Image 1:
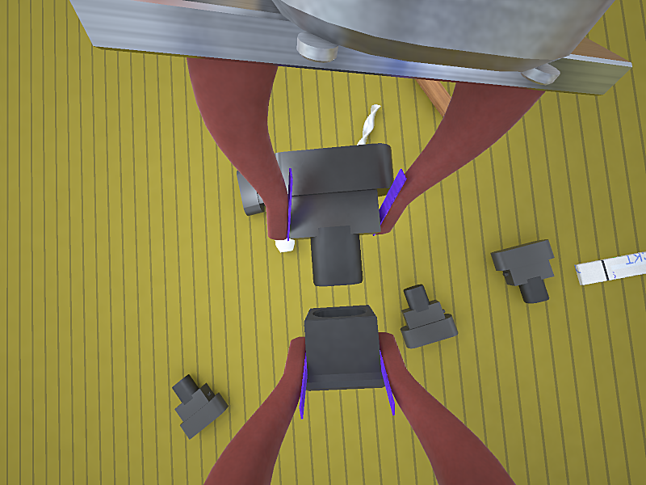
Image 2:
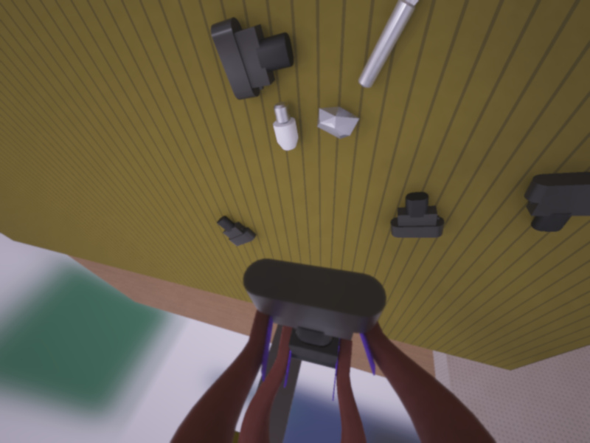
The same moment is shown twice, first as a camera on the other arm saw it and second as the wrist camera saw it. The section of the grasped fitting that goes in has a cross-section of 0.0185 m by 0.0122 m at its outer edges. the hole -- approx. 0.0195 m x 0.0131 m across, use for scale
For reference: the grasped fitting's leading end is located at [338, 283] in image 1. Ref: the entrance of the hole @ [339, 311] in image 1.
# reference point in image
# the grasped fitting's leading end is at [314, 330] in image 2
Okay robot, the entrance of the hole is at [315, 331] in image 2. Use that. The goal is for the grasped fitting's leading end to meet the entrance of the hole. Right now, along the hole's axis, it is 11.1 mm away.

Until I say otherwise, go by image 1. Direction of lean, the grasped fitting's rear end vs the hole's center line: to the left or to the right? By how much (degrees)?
0.0°
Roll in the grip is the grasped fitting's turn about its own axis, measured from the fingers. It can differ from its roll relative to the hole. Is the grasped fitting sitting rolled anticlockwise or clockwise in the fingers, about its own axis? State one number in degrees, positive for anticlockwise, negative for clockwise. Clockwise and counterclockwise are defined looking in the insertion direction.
-15.1
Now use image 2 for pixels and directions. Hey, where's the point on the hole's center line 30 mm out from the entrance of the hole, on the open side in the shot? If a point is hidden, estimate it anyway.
[313, 309]
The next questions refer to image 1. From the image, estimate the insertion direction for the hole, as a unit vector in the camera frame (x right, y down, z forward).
[0.07, 1.00, -0.05]
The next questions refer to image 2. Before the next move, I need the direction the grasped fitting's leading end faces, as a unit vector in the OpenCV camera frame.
[0.09, 0.67, 0.74]
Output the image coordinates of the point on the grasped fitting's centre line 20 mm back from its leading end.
[313, 315]
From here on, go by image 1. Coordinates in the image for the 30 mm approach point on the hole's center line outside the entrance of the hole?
[333, 233]
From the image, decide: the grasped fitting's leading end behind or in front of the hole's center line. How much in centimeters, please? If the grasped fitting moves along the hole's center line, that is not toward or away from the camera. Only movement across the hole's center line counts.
In front, 0.30 cm
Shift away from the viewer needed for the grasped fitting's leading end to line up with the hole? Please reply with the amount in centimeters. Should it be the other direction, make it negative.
0.30
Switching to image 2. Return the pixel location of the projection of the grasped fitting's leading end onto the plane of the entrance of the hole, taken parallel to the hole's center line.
[314, 337]
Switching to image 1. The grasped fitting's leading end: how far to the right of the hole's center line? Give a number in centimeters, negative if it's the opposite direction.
0.02
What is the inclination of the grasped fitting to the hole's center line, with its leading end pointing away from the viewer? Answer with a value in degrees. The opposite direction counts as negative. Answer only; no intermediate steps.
0.2
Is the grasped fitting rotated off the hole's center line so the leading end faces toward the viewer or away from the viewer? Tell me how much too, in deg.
Away, 0.2°
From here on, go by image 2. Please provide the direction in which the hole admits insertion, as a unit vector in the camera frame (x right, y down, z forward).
[0.09, 0.67, 0.73]
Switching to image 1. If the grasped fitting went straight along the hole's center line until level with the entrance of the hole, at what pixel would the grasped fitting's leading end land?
[340, 313]
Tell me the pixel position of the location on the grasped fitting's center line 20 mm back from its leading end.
[334, 230]
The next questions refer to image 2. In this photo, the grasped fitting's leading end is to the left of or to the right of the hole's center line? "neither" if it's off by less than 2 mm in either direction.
neither
